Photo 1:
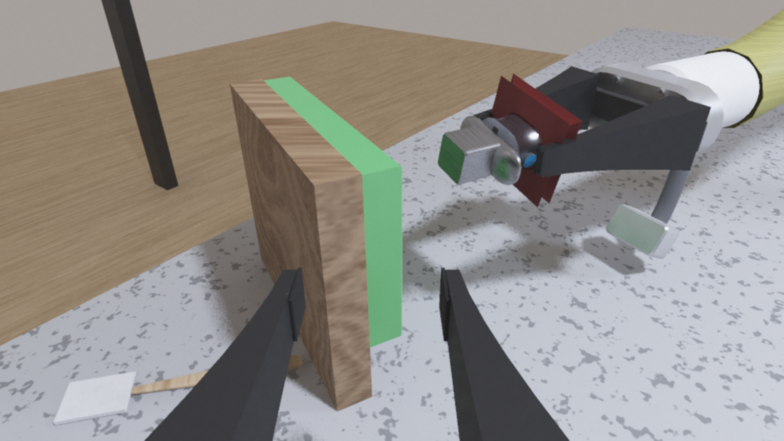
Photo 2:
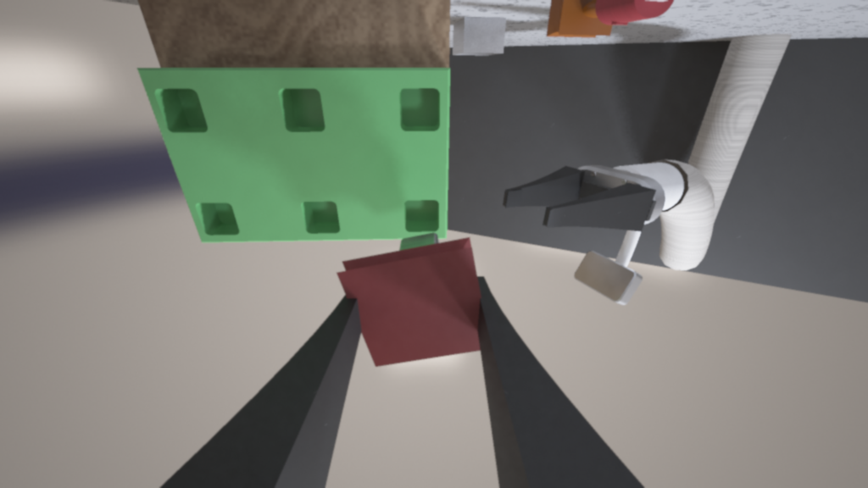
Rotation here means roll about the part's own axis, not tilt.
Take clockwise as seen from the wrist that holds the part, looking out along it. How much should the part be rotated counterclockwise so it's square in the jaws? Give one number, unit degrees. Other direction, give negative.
-12
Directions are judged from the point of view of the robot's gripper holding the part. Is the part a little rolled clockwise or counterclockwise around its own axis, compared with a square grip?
Counterclockwise
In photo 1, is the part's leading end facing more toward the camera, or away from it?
Toward
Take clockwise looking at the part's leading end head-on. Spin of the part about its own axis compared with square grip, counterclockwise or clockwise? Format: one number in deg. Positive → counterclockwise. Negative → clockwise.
-12
